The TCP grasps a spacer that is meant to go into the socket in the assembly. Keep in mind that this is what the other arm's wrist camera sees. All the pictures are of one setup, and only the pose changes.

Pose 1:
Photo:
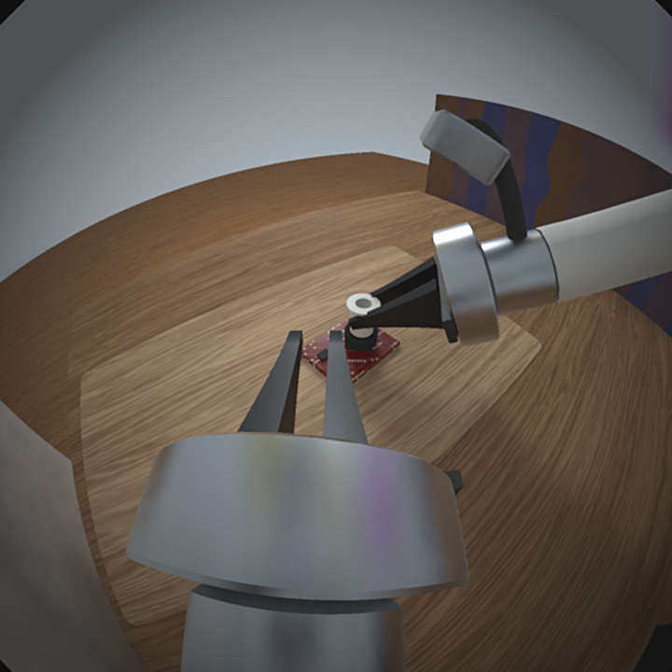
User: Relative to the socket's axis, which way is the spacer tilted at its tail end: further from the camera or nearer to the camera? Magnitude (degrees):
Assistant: 0°
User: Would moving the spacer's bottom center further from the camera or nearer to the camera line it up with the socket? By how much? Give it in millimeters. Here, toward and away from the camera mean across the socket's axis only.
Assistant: 0 mm
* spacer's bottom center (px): (361, 329)
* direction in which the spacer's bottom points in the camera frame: [-0.01, 0.70, 0.71]

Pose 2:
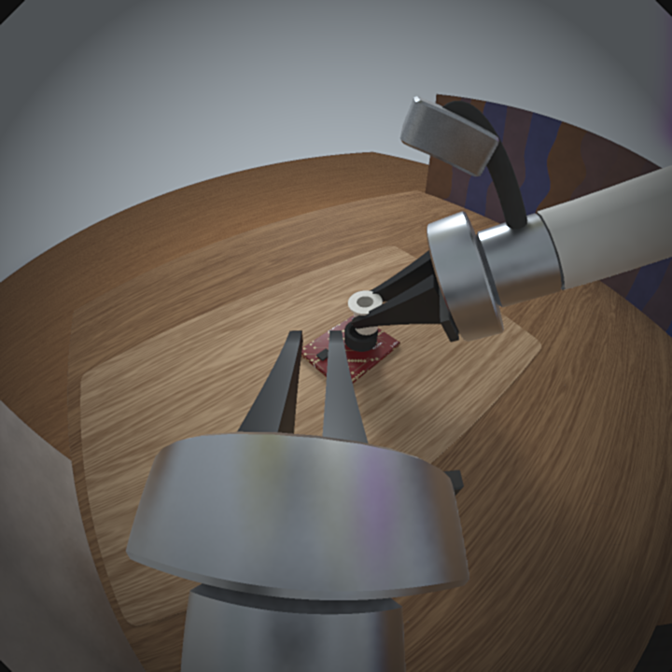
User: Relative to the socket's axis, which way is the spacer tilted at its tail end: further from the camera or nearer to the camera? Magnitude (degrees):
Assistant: nearer, 5°
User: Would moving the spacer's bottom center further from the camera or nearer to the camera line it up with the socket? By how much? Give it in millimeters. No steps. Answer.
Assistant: nearer, 2 mm
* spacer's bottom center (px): (366, 326)
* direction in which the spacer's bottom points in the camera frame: [0.11, 0.64, 0.76]
